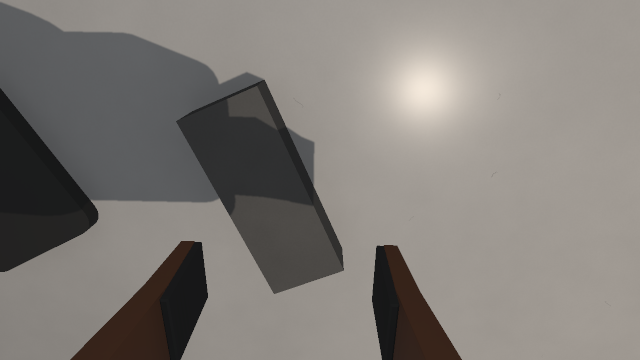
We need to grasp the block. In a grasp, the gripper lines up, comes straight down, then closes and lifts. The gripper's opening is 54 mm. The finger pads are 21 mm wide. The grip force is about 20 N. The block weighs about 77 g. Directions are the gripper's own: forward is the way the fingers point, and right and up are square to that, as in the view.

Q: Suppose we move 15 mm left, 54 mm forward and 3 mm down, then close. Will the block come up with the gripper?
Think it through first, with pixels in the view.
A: Open fingertips: [209, 203] and [327, 205]
Their height above the table: 29 mm
Way in: clear.
Between the pads: nothing. They close 7 mm short of it.
Answer: No

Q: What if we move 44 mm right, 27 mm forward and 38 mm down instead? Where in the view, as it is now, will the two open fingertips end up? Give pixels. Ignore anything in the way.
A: [335, 308] and [462, 311]

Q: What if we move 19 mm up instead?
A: [199, 215] and [378, 219]

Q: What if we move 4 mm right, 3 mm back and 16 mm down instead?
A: [220, 315] and [384, 319]

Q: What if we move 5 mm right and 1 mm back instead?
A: [221, 271] and [390, 274]

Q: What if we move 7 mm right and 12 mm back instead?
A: [216, 295] and [402, 299]

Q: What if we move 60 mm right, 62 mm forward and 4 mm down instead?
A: [369, 200] and [483, 203]

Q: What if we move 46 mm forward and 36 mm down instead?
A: [242, 274] and [356, 276]
